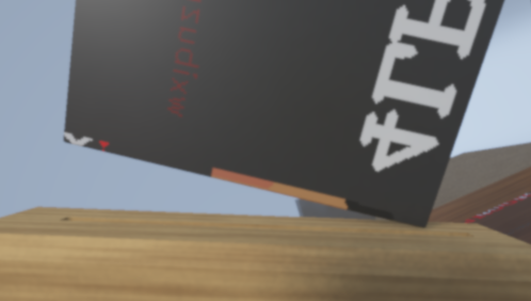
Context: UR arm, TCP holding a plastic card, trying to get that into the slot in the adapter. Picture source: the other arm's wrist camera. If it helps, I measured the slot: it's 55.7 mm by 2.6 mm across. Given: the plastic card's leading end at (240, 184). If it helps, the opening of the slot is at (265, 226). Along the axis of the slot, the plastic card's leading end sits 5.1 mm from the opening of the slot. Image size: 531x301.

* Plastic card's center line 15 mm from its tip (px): (263, 75)
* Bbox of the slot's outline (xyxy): [59, 217, 475, 236]
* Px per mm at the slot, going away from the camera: 1.4
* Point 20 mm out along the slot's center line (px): (272, 69)
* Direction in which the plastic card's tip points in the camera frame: [-0.21, 0.93, 0.30]
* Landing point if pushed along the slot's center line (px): (239, 219)
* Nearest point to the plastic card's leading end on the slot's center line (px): (267, 188)
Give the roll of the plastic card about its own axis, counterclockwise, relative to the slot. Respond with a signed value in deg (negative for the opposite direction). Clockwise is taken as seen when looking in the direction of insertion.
-5.3
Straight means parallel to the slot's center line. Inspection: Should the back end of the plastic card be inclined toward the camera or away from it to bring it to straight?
The back end should be inclined 3.4° away from the camera.
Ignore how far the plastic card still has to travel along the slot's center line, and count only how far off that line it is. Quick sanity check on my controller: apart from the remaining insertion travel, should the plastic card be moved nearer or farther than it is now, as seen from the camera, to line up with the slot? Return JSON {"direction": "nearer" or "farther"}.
{"direction": "nearer"}
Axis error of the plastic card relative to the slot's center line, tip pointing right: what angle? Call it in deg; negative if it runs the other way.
-10.4
